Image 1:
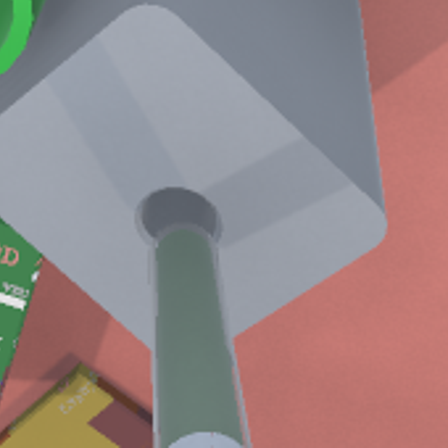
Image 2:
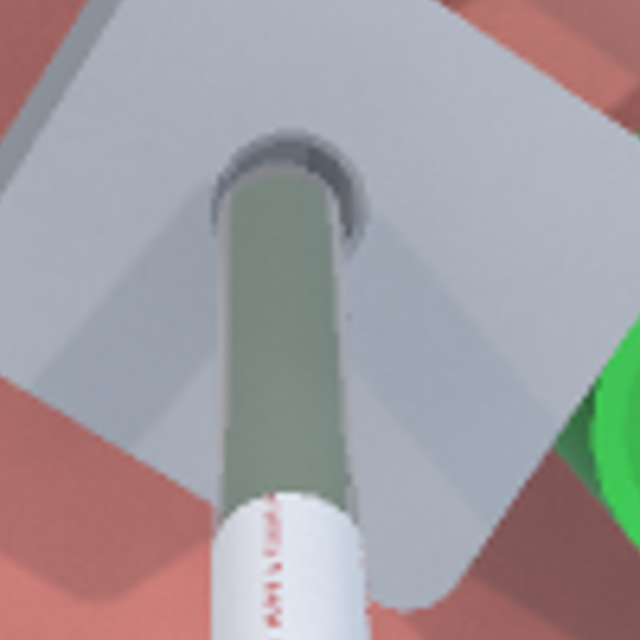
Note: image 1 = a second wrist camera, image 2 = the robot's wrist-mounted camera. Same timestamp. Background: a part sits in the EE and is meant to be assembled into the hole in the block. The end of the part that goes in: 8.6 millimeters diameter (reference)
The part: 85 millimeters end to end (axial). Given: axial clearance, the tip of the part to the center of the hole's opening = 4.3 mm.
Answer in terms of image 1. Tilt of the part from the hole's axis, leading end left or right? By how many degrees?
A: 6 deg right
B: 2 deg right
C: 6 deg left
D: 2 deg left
C

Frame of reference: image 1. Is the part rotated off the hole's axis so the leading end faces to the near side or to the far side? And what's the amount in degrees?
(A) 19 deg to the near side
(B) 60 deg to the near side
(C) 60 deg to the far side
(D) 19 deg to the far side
D

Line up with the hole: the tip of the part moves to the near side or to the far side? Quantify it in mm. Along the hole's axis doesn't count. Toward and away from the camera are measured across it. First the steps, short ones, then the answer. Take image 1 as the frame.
Leading end at (182, 252), hole at (178, 223)
Gap along the axis ≈ 4.3 mm
Pushed straight in, it lands at (186, 228)
Its miss has a component of 3.5 px to the far side
Scale that way ≈ 6.17 px/mm
Offset = 3.5 / 6.17 = 0.6 mm
Answer: 0.6 mm to the near side

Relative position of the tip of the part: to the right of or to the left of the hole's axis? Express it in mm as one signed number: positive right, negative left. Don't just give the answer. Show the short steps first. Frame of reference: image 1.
Leading end at (182, 252), hole at (178, 223)
Gap along the axis ≈ 4.3 mm
Pushed straight in, it lands at (186, 228)
Its miss has a component of 8.7 px right
Scale that way ≈ 7.79 px/mm
Offset = 8.7 / 7.79 = 1.1 mm
Answer: 1.1
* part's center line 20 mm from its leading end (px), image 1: (191, 339)
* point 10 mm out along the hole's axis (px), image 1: (169, 282)
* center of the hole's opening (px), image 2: (290, 210)
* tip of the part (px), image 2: (279, 212)
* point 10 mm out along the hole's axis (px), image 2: (303, 230)
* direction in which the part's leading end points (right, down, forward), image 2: [-0.02, -0.58, 0.81]
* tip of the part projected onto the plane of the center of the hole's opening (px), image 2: (274, 204)

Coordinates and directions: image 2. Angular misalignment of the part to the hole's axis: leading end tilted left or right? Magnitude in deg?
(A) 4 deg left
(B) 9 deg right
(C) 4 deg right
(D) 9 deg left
C
